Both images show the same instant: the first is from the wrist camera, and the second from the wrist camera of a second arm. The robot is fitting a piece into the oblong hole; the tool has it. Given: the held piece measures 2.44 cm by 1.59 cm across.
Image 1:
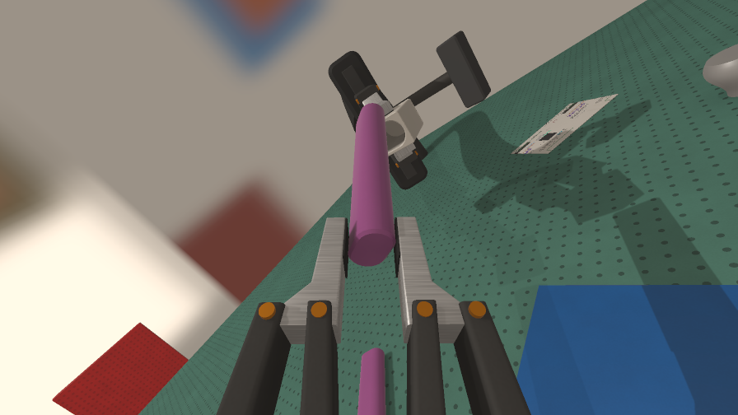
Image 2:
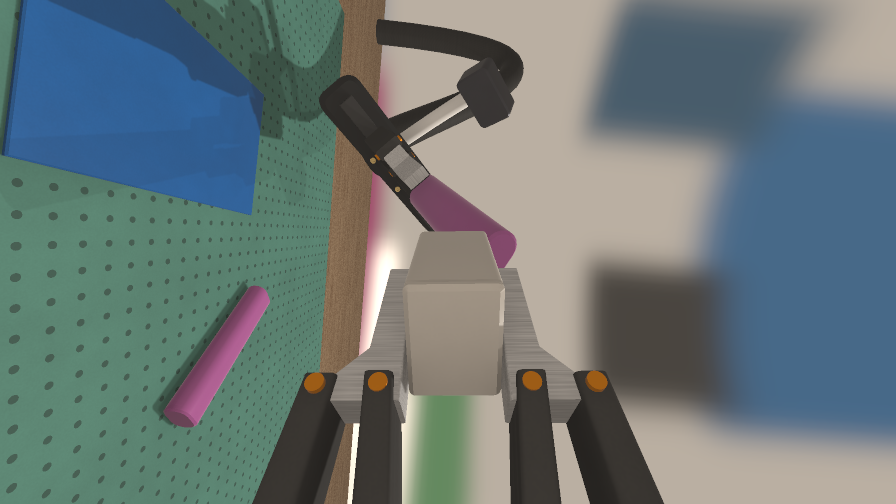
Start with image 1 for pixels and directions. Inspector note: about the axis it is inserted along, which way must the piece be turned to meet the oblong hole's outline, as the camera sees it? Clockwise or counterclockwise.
clockwise
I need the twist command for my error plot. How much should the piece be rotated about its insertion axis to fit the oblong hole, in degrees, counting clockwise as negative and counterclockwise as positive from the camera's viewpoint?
-33°
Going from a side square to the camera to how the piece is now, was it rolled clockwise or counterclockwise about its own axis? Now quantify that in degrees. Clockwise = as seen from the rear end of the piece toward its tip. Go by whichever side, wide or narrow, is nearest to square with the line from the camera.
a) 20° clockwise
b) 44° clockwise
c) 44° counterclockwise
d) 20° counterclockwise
a
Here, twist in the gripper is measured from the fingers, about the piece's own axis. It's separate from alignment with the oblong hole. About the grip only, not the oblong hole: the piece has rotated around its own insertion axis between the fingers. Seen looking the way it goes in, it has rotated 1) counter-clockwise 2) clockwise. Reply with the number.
2
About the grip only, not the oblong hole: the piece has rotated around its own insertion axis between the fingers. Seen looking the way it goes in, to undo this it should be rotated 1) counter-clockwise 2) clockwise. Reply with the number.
1
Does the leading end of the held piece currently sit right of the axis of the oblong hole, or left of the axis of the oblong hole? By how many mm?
9 mm left
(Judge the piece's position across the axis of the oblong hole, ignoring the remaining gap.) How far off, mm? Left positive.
9 mm
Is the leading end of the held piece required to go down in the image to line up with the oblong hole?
yes
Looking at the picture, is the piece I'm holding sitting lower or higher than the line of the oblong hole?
higher
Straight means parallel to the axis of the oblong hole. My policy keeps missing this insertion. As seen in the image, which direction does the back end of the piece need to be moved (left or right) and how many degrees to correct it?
Left, 17 degrees
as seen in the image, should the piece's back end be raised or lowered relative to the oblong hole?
it should be raised.
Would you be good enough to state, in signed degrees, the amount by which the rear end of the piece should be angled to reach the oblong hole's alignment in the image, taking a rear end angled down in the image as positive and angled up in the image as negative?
-13°
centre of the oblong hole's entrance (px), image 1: (386, 138)
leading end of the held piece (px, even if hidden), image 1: (370, 119)
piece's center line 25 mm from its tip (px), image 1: (370, 139)
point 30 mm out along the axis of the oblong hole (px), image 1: (374, 152)
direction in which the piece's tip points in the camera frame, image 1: [0.00, -0.71, 0.71]
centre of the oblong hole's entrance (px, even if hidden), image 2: (453, 272)
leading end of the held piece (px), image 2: (495, 258)
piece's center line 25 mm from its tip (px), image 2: (471, 235)
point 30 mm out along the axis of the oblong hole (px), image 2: (453, 247)
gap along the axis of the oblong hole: 12 mm
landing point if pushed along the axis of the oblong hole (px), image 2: (499, 268)
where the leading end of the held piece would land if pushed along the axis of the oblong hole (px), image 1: (375, 115)
